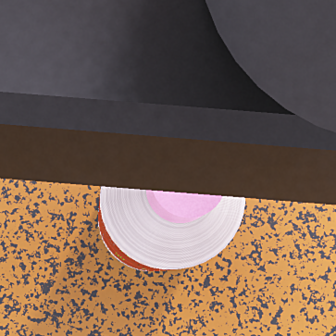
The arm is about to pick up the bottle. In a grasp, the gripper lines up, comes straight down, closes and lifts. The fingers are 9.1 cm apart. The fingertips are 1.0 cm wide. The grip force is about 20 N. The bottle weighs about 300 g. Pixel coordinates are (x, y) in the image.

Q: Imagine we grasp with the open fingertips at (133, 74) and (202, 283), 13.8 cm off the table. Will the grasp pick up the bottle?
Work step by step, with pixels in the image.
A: Way in: clear.
The fingers overlap it by 2.5 cm from their tips.
Width at the pads: 2.8 cm
Once gripped, the pads press on it head-on.
Weight: about 300 g
Center of mass: (161, 207), 0.3 cm horizontally from the middle of where it's gripped
The pads can hold that.
Answer: Yes.
